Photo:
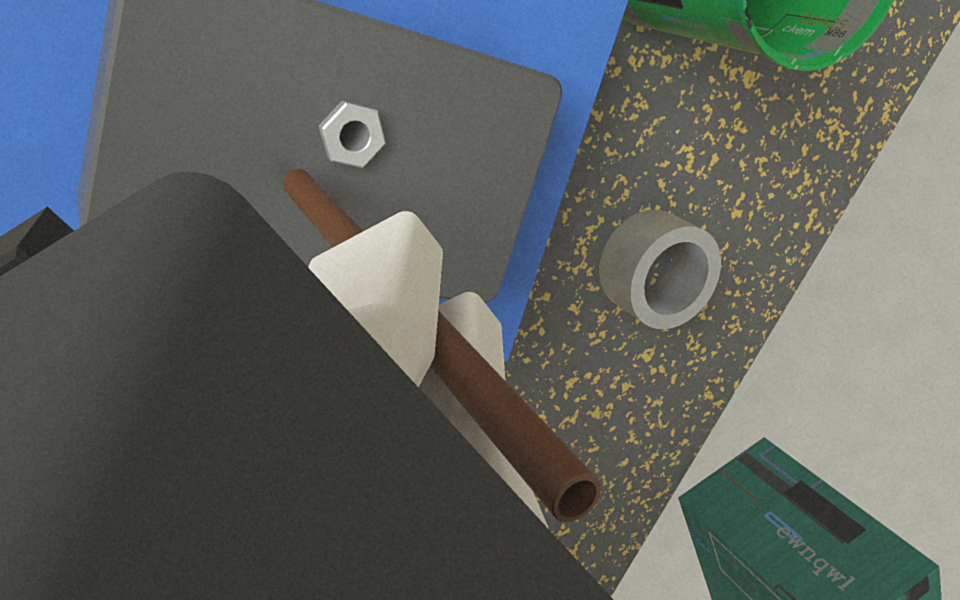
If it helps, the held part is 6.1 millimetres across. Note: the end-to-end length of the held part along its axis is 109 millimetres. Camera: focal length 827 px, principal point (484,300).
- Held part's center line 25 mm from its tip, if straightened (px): (330,219)
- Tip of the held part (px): (297,182)
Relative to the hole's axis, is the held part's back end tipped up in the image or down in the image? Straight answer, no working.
Down
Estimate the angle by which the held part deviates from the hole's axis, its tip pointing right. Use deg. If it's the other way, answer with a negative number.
-1.1
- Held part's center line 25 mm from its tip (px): (333,223)
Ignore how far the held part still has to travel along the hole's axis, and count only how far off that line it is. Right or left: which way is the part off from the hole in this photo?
It's off to the left.
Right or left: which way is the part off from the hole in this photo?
It's off to the left.
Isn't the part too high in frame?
No
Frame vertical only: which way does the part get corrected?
Toward the top
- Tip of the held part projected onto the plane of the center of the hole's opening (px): (294,179)
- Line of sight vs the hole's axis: 21.3 deg
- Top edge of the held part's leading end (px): (296,168)
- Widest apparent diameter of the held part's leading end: 29 px
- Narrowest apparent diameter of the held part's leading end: 27 px
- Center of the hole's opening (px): (355,136)
